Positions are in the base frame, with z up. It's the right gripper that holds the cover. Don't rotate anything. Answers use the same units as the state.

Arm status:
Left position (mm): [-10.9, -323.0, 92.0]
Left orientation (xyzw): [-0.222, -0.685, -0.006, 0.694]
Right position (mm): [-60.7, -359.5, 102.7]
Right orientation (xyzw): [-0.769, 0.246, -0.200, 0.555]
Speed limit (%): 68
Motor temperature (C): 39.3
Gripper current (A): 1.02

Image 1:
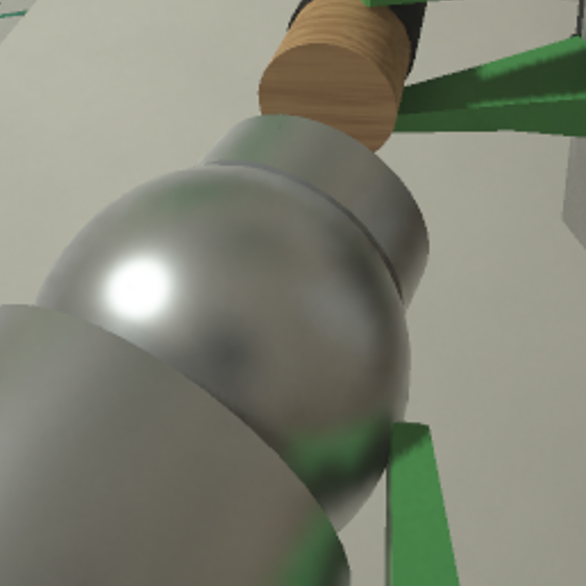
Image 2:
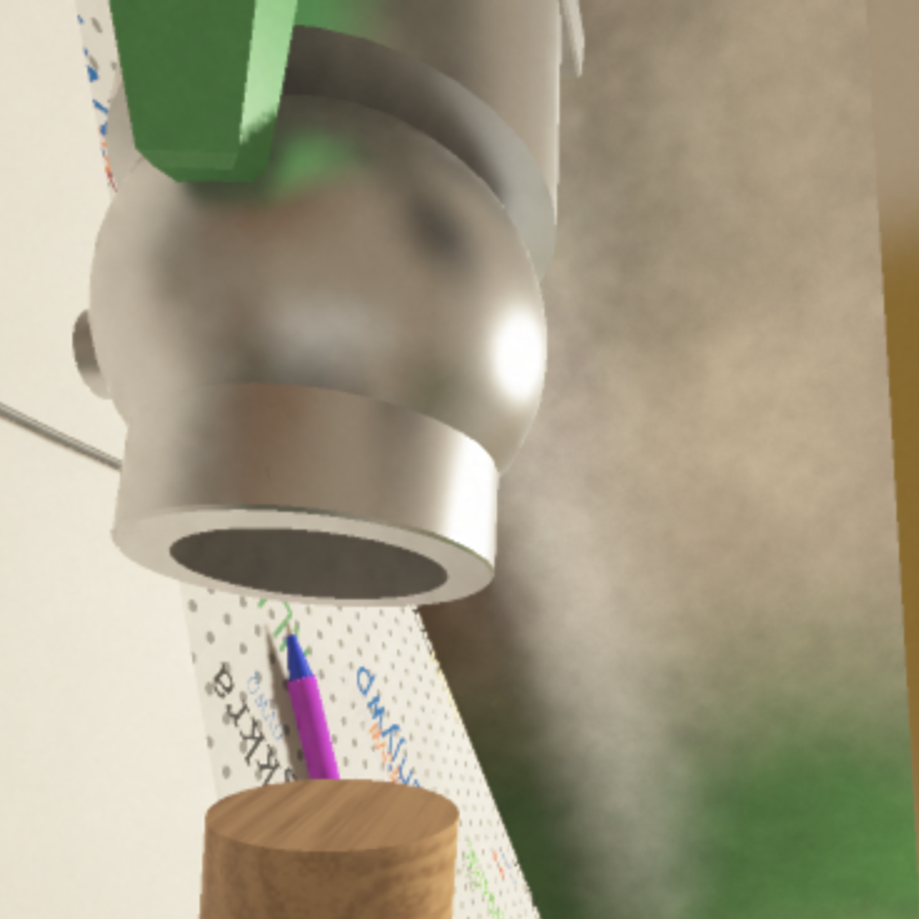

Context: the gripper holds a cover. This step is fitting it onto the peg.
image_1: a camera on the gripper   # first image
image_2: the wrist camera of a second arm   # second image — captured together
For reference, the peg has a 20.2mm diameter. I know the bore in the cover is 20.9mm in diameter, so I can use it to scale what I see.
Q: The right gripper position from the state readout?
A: [-60.7, -359.5, 102.7]
